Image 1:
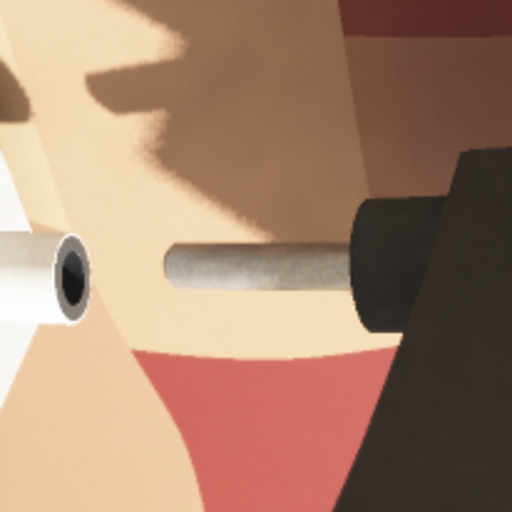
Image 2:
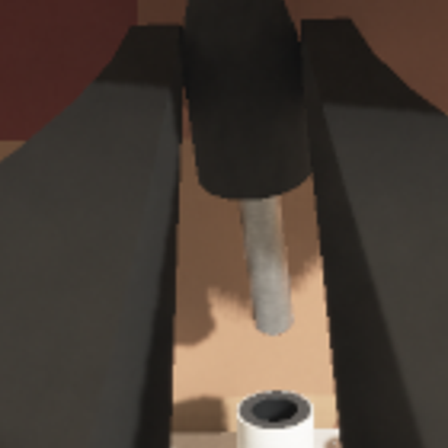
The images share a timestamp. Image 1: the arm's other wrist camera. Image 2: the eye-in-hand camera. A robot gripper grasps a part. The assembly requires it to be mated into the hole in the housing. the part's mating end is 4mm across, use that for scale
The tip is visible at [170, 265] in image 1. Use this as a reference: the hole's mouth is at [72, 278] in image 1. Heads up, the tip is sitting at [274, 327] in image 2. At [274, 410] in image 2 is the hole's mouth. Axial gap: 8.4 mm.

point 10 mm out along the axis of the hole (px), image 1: [182, 280]
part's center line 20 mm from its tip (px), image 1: [396, 265]
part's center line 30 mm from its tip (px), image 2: [240, 55]
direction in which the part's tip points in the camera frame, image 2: [0.11, 0.89, 0.45]
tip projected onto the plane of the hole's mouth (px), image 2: [276, 398]
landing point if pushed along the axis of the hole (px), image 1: [81, 263]
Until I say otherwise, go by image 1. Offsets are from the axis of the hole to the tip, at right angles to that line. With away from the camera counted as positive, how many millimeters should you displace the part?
-1.8 mm
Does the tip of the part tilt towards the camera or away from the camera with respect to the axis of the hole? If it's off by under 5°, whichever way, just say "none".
away
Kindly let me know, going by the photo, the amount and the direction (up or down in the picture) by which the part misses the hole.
Up, 1.3 mm
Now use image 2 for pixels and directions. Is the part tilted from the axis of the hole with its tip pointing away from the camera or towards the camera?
away
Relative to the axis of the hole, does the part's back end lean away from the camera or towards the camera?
towards
